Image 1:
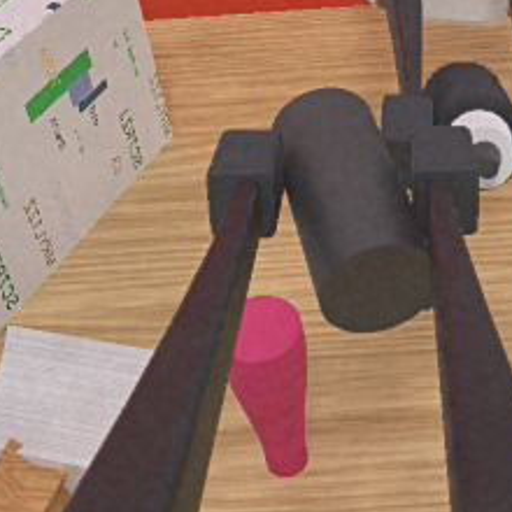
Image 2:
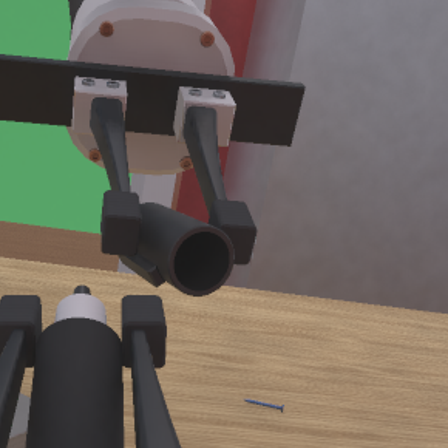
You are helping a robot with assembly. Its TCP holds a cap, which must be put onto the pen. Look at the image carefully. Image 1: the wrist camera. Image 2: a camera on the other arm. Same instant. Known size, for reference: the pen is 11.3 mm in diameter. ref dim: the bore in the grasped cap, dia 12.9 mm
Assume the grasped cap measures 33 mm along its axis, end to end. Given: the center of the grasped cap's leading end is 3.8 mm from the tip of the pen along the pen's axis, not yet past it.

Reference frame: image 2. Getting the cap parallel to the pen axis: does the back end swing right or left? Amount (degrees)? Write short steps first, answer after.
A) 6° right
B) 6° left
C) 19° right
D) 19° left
Leading end at (202, 261)
30 mm back along its center line: (152, 234)
If it were straight, that would be at (190, 184)
The difference has a component of 39.4 px left
At about 4.07 px/mm, that's 39.4 / 4.07 = 9.7 mm
Its back end leans asin(9.7 / 30) = 19° that way, so its leading end points right
Answer: C
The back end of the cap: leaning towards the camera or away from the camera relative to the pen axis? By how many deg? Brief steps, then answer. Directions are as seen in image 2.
Leading end at (202, 261)
30 mm back along its center line: (152, 234)
If it were straight, that would be at (190, 184)
The difference has a component of 38.6 px away from the camera
At about 3.39 px/mm, that's 38.6 / 3.39 = 11.4 mm
Its back end leans asin(11.4 / 30) = 22° that way, so its leading end points towards the camera
Answer: Away, 22°
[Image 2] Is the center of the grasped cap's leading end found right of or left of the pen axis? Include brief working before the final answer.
Leading end at (202, 261), pen at (82, 291)
Gap along the axis ≈ 3.8 mm
Pushed straight on, it lands at (203, 273)
Its miss has a component of 122.4 px right
Scale that way ≈ 4.77 px/mm
Offset = 122.4 / 4.77 = 25.7 mm
Answer: Right
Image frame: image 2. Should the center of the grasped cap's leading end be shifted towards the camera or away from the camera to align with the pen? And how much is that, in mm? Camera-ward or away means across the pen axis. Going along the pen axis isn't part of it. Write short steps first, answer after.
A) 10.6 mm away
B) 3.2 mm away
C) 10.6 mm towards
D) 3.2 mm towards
Image 2: leading end at (202, 261), pen at (82, 291)
Image 1: leading end at (322, 129), pen at (488, 168)
Let g be the gap along the axis, d the offset away from image 2's camera, and s the offset to the right in image 2
s ≈ 25.6 mm
In image 2 it looks 7.4 mm out along the axis: 0.65 g - 0.75 d + 0.1 s = 7.4
In image 1 it looks -13.9 mm out along the axis: 0.27 g + 0.83 d - 0.48 s = -13.9
Solving: g = 3.8 mm, d = -3.2 mm
Answer: B
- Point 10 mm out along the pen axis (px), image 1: (494, 186)
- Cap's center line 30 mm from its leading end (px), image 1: (374, 273)
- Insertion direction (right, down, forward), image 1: [-0.01, -0.24, 0.97]
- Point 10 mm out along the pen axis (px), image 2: (83, 261)
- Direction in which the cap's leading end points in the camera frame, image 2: [0.29, 0.30, -0.91]
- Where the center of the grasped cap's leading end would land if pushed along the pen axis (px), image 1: (323, 124)
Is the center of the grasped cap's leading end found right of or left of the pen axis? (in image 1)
Left
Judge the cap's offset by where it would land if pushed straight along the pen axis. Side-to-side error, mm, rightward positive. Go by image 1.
-24.9 mm
